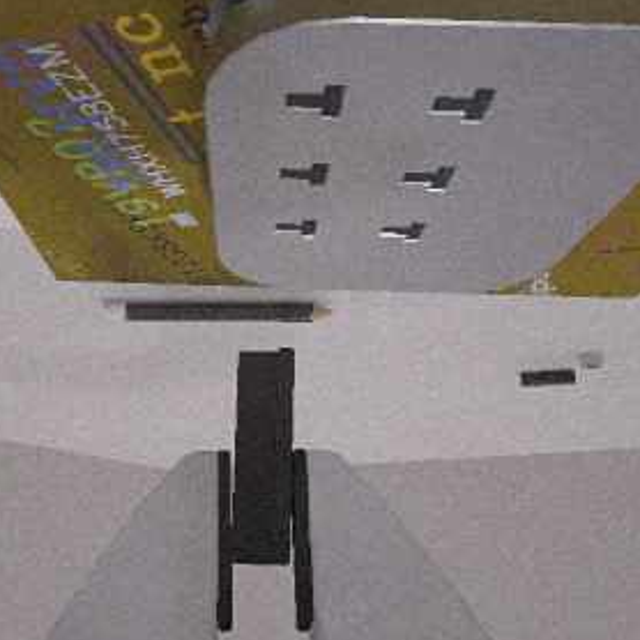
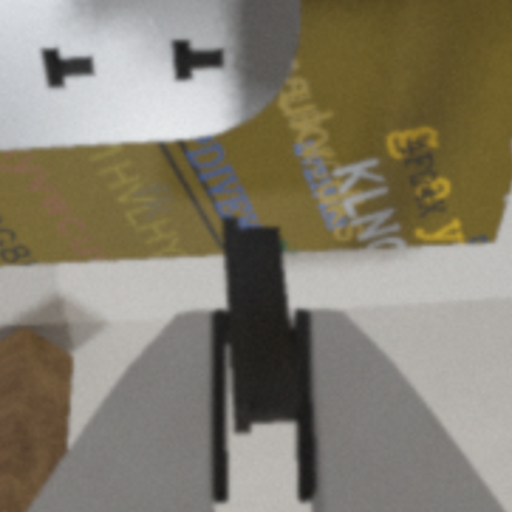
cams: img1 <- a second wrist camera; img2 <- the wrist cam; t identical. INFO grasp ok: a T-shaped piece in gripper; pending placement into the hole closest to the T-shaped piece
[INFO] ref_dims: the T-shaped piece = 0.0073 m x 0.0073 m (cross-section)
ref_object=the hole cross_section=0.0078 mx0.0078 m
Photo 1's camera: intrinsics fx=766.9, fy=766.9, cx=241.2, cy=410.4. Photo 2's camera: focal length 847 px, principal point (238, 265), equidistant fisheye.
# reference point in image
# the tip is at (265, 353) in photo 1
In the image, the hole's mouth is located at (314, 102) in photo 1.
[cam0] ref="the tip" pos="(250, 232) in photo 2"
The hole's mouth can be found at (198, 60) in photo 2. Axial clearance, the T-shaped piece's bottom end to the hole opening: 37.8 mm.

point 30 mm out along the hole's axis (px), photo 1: (311, 300)
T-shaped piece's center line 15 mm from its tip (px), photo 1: (262, 465)
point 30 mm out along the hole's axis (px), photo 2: (202, 188)
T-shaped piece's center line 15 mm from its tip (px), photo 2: (258, 326)
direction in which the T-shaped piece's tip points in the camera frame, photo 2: [-0.05, -0.75, 0.65]
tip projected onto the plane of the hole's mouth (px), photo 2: (235, 61)
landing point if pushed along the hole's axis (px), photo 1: (273, 98)
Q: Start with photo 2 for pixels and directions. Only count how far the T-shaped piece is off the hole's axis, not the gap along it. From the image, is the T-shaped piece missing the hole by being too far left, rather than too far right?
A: No
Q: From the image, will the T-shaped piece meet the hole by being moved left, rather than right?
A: Yes
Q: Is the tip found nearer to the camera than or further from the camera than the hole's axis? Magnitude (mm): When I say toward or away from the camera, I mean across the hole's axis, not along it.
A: 0.8 mm further
